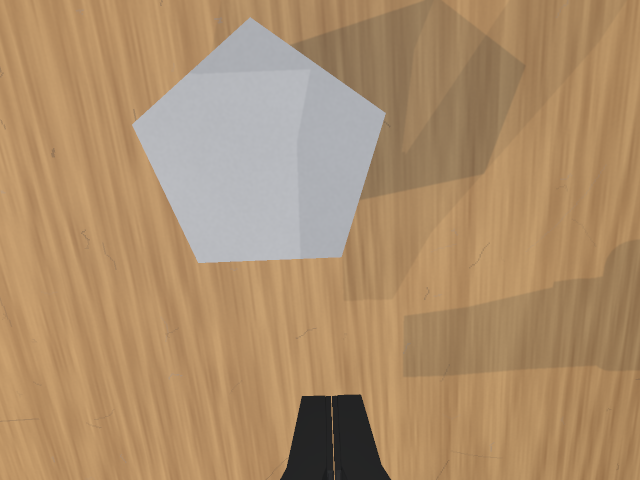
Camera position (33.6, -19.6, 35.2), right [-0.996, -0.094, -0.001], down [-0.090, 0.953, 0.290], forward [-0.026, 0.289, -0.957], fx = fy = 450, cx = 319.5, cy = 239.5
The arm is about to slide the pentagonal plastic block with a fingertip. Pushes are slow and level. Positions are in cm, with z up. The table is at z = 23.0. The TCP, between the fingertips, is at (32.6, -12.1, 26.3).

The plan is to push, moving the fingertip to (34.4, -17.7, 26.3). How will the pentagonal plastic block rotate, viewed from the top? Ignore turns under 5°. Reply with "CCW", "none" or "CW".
none

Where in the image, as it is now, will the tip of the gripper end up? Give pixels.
(272, 195)
